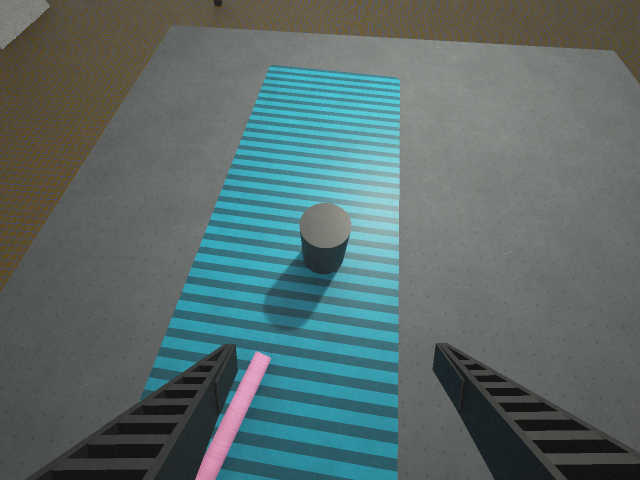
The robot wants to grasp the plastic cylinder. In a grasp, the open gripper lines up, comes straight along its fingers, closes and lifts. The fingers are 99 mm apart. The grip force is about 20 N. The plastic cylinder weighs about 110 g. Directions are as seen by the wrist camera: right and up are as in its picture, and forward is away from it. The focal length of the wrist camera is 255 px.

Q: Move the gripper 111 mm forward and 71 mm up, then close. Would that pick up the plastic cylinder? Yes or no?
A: Yes

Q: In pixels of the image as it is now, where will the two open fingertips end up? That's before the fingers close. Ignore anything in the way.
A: (275, 227) and (381, 227)

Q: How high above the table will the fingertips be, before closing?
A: 61 mm

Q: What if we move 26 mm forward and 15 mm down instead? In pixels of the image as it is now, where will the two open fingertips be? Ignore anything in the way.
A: (251, 363) and (414, 362)

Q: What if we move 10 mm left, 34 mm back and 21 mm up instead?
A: (179, 344) and (448, 343)
